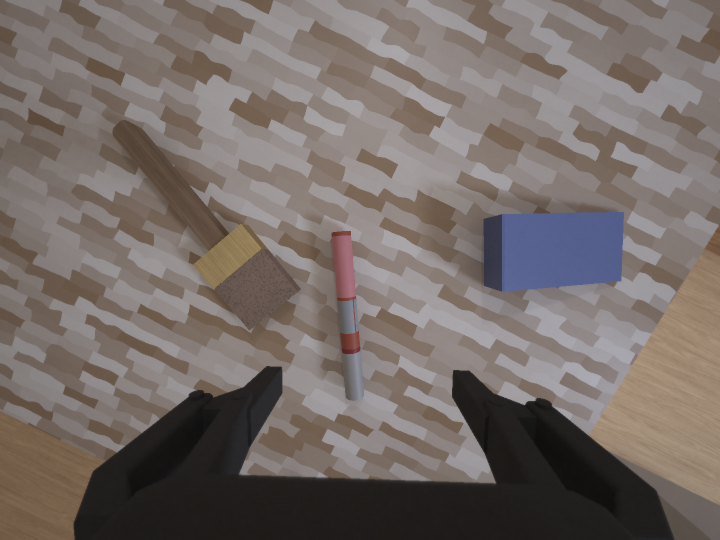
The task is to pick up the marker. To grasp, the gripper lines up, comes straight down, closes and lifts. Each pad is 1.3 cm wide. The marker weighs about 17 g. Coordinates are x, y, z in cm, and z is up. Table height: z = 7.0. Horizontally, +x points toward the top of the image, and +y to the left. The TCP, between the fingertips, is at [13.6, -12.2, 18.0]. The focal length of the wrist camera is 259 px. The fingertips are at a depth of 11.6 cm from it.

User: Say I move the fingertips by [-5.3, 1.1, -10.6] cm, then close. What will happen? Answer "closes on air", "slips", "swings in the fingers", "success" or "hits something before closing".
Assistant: success
